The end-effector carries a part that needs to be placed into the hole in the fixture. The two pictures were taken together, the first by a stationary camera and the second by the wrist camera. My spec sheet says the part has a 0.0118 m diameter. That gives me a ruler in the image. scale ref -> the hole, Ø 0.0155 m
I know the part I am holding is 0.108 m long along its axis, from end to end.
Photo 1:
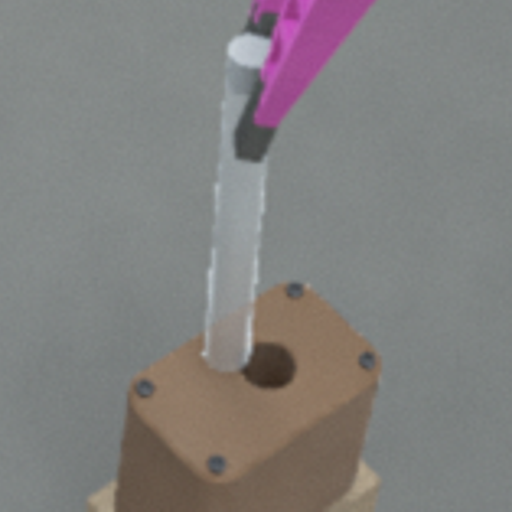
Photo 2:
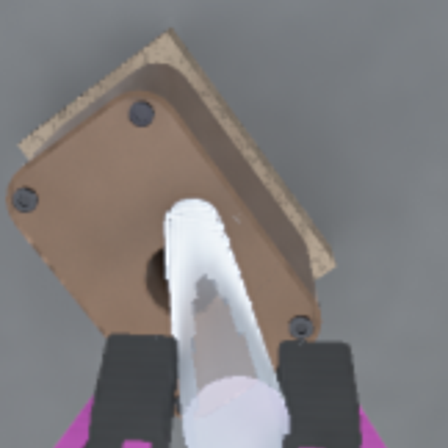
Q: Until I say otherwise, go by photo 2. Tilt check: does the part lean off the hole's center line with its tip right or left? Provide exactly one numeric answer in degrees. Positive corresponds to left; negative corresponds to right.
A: 4.6
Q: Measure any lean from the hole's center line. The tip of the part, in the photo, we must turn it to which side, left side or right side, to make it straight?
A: right
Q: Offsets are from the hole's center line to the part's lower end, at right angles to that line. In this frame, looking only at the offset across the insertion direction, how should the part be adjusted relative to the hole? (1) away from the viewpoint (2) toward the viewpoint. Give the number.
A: 1
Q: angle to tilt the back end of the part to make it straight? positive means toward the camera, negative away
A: -3.1°
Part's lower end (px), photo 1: (226, 357)
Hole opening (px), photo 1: (267, 364)
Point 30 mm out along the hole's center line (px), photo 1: (281, 292)
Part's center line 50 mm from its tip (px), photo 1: (237, 221)
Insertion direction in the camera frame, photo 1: [-0.10, 0.78, 0.62]
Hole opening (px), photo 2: (183, 279)
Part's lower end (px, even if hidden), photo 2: (192, 226)
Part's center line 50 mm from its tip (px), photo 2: (206, 291)
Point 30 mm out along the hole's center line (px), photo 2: (174, 327)
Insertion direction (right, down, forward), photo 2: [0.03, -0.30, 0.95]
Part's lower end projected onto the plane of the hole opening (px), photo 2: (192, 226)
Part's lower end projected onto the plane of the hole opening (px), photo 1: (226, 358)
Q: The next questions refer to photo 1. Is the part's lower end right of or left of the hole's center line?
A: Left
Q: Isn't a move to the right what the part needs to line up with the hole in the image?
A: Yes
